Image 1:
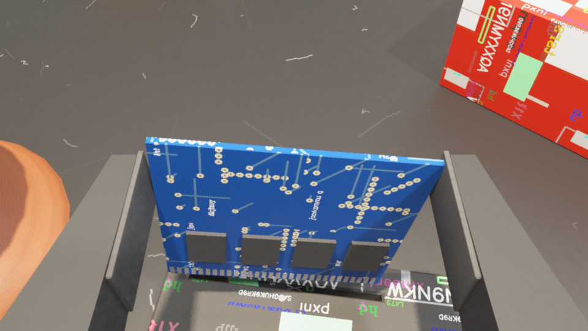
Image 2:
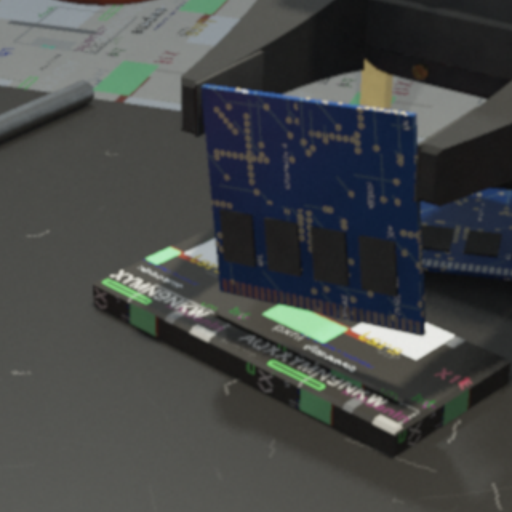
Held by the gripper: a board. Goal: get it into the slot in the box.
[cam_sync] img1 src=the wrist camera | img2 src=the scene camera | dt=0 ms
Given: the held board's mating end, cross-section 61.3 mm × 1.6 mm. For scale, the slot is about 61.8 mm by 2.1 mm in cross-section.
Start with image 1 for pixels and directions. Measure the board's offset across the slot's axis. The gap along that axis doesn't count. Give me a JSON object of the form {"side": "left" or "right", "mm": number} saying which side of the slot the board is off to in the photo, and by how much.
{"side": "left", "mm": 2.6}

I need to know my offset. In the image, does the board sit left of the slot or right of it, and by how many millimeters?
Left of it, 2.6 mm

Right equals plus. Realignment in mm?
2.6 mm

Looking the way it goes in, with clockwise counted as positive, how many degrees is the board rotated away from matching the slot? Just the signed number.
-8

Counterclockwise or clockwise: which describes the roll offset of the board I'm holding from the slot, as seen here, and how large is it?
Counterclockwise, 8°.

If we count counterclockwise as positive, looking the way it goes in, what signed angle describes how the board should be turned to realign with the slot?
-8°

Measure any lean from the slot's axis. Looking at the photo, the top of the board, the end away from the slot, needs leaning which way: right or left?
left

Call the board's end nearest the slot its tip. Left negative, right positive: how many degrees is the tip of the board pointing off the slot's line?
-7°

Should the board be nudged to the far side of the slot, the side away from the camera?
Yes

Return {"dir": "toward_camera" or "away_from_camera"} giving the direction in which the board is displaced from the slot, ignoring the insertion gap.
{"dir": "toward_camera"}
